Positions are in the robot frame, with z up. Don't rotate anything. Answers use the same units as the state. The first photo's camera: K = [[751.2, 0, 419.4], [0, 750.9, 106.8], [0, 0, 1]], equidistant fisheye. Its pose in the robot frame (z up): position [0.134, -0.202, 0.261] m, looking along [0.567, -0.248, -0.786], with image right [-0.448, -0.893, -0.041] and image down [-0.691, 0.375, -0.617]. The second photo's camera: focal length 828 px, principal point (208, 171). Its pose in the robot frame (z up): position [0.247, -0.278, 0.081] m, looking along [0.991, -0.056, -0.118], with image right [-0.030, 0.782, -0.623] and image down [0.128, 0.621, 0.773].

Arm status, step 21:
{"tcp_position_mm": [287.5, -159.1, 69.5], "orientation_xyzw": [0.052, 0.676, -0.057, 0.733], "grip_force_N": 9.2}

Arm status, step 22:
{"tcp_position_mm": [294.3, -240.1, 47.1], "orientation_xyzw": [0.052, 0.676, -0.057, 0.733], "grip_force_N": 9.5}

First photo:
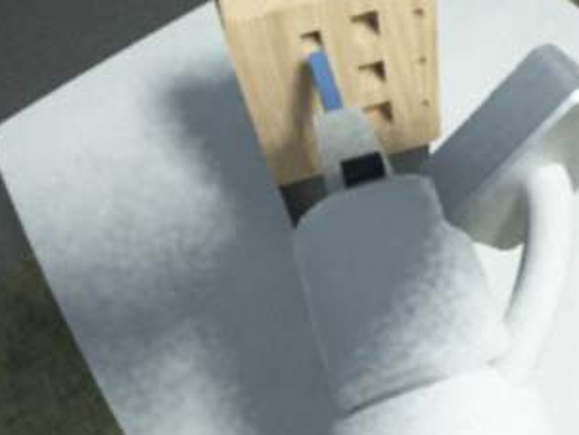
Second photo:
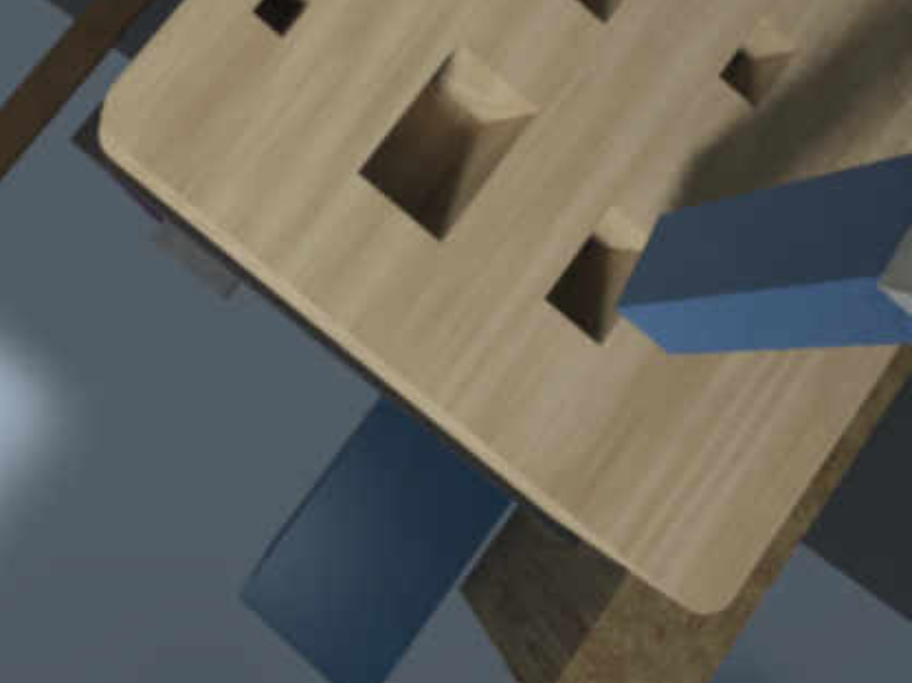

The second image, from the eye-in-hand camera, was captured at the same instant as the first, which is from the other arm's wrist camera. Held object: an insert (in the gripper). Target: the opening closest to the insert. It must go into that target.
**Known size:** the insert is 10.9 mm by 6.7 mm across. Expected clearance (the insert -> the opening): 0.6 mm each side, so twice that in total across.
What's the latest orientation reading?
[0.052, 0.676, -0.057, 0.733]

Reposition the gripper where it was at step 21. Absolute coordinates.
[287.5, -159.1, 69.5]

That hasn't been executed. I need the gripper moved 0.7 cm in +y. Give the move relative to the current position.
[0.0, 7.0, 0.0]
